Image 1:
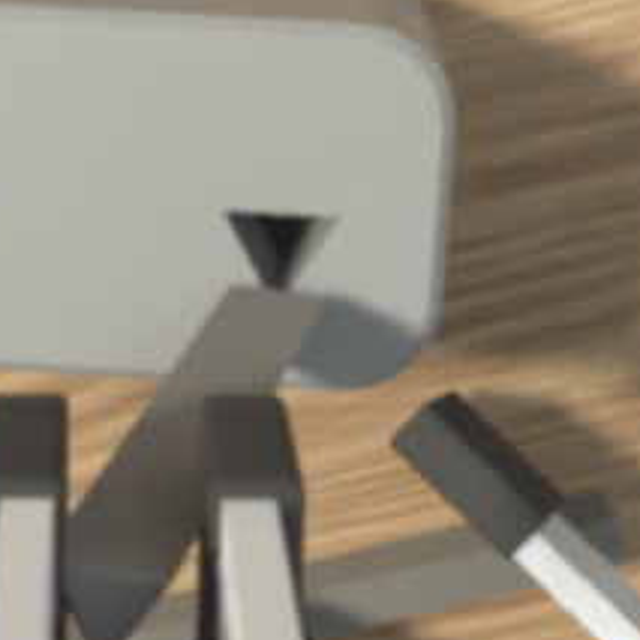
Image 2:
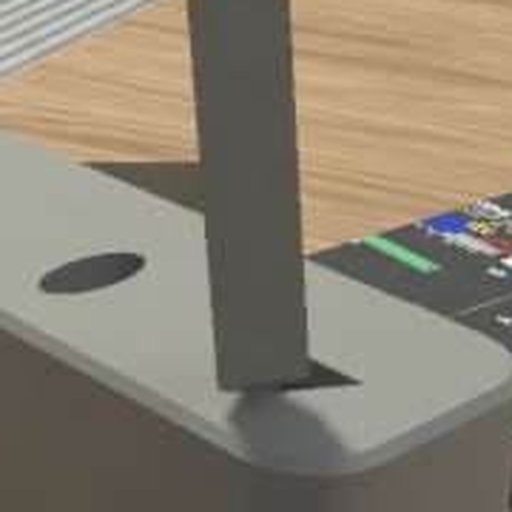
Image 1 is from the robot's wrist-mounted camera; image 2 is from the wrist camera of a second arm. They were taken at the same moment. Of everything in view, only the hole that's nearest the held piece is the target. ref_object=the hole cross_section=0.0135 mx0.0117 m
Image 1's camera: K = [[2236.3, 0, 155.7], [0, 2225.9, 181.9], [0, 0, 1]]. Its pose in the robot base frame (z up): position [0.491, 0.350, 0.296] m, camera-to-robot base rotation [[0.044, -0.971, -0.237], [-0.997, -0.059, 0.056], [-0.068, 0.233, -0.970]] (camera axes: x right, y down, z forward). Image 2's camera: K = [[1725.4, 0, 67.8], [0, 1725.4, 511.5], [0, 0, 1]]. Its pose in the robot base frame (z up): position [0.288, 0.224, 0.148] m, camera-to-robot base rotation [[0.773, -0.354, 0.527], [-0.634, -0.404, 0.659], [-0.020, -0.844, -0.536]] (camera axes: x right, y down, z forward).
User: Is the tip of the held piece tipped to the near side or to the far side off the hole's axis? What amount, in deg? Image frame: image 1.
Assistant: 0°
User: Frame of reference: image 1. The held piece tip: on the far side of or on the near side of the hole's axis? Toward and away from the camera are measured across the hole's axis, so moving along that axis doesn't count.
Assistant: Far side
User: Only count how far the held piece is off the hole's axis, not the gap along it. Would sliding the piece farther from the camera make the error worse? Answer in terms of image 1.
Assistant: Yes
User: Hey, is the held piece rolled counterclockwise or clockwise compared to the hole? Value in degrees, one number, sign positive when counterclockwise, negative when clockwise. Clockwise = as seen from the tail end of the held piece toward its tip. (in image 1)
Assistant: -2
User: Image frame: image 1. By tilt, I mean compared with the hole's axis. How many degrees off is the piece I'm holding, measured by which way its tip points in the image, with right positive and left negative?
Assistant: 9°
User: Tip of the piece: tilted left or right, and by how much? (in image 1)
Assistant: Right by 9°
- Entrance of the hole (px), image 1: (279, 246)
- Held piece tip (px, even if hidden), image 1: (277, 314)
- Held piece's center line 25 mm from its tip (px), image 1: (237, 381)
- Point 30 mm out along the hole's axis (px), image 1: (275, 323)
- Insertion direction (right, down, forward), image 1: [0.07, -0.23, 0.97]
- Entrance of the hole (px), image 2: (301, 374)
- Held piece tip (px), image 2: (258, 379)
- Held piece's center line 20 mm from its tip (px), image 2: (247, 214)
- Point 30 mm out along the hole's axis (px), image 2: (315, 134)
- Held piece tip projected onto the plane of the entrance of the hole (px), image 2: (257, 394)
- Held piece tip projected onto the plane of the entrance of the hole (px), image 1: (277, 309)
